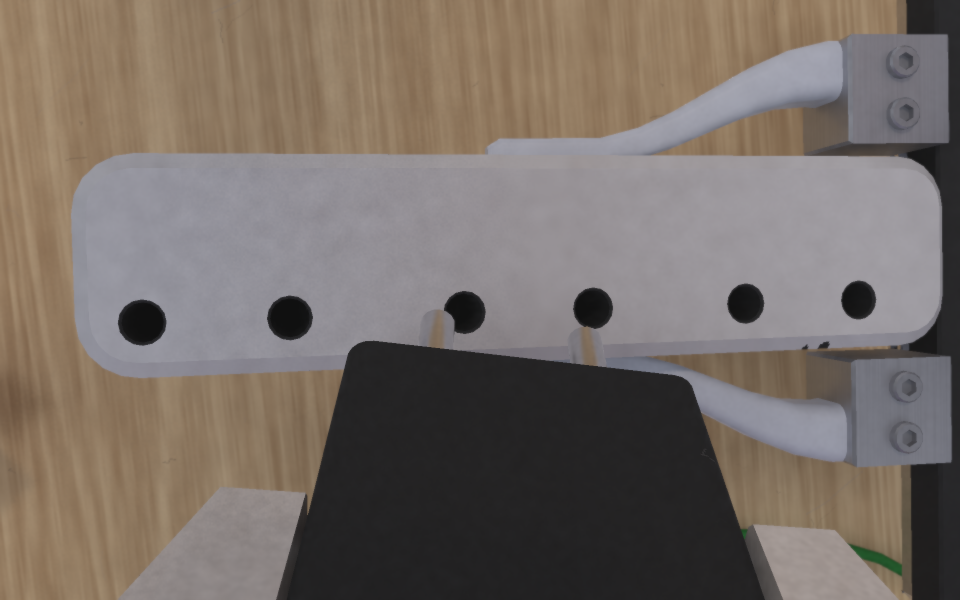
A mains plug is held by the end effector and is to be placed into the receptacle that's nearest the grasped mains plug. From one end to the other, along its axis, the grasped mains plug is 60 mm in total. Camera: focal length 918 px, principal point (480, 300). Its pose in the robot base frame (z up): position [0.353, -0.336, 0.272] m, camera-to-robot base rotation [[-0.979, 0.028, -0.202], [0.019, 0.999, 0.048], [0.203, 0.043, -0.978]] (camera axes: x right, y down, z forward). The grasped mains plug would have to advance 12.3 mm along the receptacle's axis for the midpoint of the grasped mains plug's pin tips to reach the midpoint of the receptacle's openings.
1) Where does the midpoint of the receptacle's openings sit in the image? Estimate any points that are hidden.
(529, 310)

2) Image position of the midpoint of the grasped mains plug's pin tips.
(511, 330)

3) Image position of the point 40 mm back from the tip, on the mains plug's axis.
(520, 558)

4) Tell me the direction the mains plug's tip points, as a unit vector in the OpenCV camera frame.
[0.01, -0.49, 0.87]

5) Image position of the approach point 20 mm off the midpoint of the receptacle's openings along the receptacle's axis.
(572, 316)

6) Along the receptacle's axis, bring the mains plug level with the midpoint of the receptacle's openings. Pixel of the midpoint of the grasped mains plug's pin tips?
(490, 325)

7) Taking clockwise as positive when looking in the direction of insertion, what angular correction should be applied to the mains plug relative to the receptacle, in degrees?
-6°

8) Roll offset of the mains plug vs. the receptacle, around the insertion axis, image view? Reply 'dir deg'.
cw 6

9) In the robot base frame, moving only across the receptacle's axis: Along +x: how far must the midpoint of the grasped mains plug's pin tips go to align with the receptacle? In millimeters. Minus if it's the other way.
-6

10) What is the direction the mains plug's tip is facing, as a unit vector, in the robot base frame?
[-0.20, -0.44, -0.87]

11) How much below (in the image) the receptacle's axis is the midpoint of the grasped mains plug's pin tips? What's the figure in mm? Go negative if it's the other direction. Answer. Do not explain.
2

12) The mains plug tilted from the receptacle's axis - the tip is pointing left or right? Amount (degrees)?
right, 11°

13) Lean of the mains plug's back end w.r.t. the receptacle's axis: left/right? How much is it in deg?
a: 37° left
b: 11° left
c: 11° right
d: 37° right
b

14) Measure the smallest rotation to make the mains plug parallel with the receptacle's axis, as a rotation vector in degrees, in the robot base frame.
[28, -12, 0]

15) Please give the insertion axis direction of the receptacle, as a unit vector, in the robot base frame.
[0.00, 0.02, -1.00]

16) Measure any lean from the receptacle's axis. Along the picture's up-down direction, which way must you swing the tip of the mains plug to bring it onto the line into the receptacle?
Downward

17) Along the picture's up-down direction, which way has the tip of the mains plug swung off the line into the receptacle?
Upward

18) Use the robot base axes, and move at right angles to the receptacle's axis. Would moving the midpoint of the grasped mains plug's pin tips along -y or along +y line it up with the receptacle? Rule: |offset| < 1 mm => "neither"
-y

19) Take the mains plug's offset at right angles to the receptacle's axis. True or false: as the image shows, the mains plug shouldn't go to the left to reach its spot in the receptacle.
True

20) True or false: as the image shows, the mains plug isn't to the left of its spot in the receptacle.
False

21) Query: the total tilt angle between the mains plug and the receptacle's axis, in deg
30°
